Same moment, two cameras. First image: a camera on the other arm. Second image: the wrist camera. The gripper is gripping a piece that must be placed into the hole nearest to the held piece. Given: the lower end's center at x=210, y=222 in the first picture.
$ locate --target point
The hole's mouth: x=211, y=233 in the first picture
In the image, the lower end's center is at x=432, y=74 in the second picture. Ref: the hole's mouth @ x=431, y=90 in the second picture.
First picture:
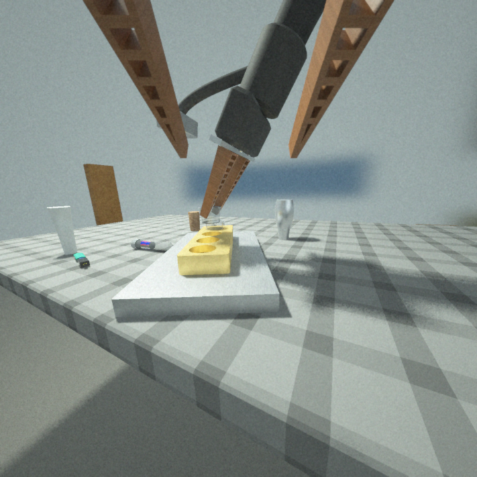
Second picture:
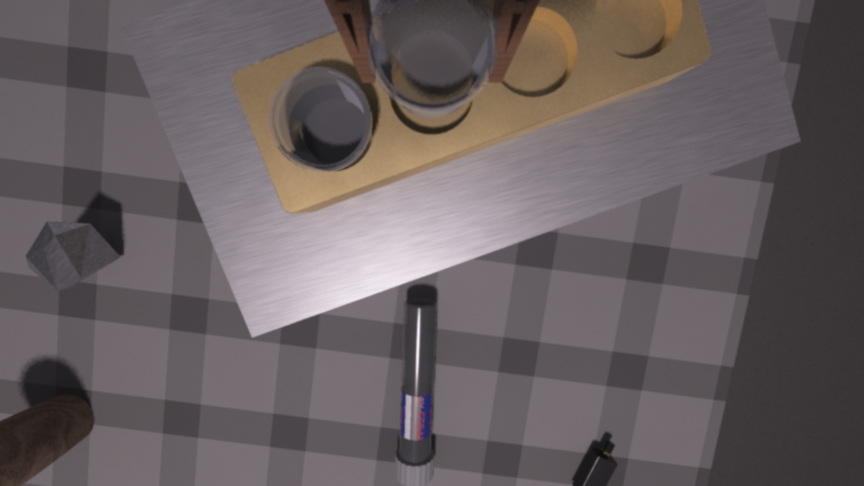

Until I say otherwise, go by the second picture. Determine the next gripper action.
It's lined up and straight, so slide it straight in.
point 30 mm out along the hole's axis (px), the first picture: x=210, y=214
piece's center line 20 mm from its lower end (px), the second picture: x=432, y=48
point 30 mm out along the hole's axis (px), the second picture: x=431, y=59
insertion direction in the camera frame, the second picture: [0.00, -0.10, 1.00]
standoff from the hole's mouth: 17.8 mm
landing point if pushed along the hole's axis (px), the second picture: x=432, y=91
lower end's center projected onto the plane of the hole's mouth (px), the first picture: x=211, y=233
